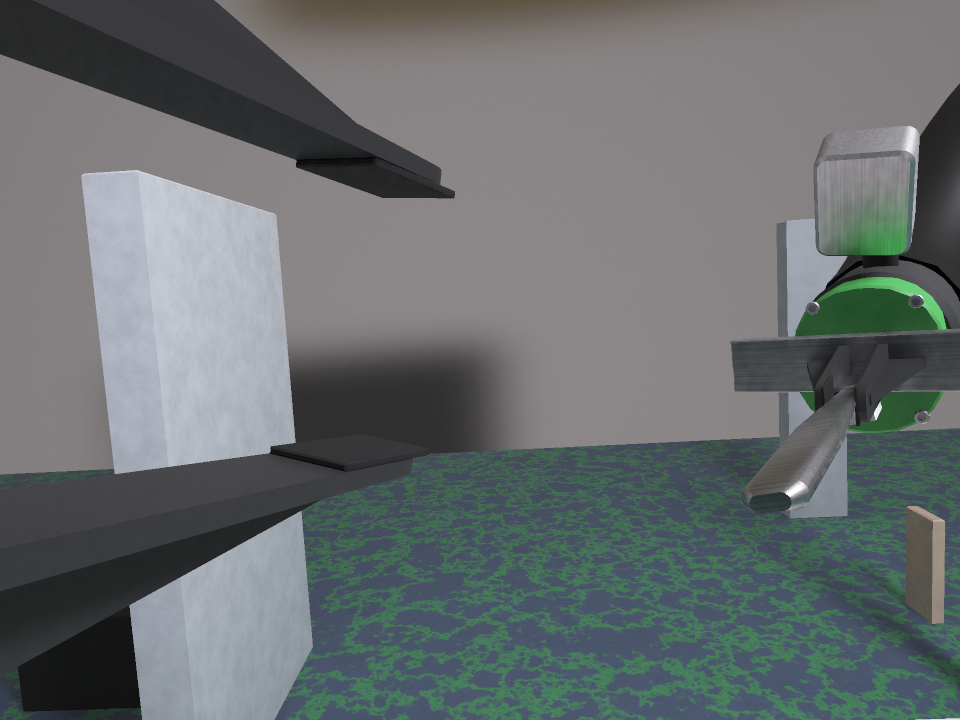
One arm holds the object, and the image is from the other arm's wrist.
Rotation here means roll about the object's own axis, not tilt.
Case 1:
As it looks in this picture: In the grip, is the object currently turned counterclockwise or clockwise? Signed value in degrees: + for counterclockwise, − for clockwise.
13
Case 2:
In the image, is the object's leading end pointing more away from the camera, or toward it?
toward
